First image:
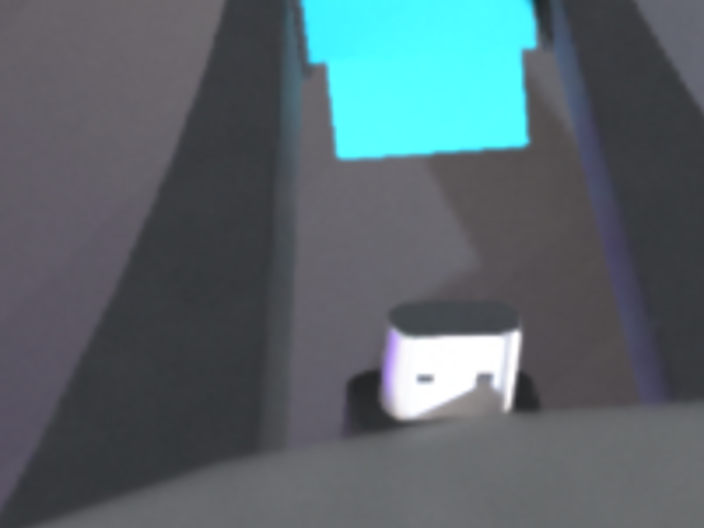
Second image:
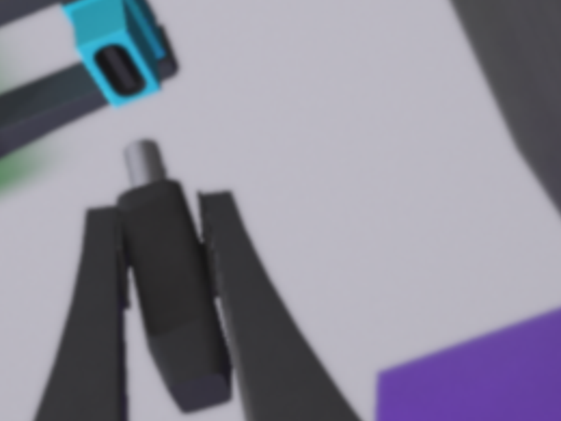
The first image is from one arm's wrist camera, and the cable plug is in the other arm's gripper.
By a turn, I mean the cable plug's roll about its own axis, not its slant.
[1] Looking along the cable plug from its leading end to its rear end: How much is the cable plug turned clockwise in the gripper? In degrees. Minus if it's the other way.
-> 7
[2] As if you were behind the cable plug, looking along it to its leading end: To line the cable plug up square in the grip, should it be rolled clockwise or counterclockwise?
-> clockwise
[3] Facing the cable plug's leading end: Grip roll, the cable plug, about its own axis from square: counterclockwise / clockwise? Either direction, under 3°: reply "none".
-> clockwise
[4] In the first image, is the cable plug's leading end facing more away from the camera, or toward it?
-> toward
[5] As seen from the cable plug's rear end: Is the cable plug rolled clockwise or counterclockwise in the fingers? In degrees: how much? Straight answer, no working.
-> counterclockwise, 7°
